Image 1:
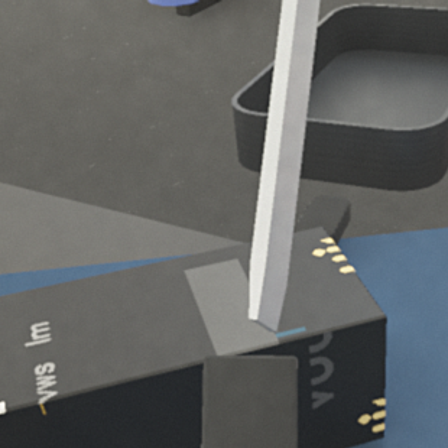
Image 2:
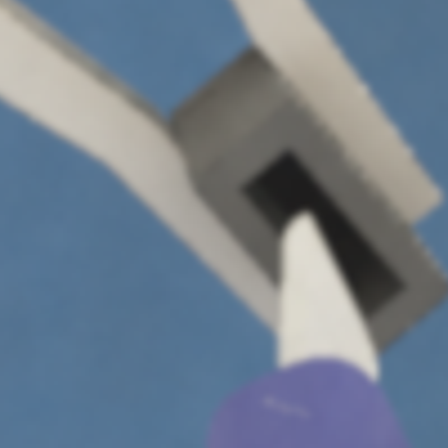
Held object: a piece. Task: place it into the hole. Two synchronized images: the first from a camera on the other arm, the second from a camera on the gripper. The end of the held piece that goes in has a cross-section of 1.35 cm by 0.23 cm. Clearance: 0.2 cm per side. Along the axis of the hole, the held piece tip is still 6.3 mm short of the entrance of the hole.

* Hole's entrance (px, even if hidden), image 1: [253, 364]
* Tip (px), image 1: [263, 325]
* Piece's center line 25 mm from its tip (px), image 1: [281, 171]
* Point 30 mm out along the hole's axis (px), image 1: [255, 174]
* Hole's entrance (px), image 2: [323, 238]
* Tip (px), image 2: [330, 273]
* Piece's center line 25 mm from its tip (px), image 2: [330, 345]
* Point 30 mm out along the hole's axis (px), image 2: [355, 297]
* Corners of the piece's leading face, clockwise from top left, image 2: [296, 219], [308, 214], [363, 327], [352, 332]
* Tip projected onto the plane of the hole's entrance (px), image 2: [324, 261]
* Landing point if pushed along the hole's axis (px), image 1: [263, 366]
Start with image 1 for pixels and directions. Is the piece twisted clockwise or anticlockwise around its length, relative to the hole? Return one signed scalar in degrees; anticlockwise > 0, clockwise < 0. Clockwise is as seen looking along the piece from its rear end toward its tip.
-14
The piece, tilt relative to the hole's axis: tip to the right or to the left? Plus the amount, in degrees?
6° left
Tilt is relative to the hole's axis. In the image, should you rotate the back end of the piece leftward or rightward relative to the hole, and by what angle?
Leftward, 6°
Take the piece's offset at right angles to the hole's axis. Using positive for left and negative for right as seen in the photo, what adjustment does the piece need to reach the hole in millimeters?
+1.4 mm
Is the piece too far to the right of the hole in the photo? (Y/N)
Y
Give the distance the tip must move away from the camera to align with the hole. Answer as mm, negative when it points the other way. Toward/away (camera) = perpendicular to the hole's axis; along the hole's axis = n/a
-1.7
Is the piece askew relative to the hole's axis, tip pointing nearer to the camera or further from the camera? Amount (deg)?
1° further
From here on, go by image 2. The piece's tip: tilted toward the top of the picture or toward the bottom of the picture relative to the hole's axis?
Up
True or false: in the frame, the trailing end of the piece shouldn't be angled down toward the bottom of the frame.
True
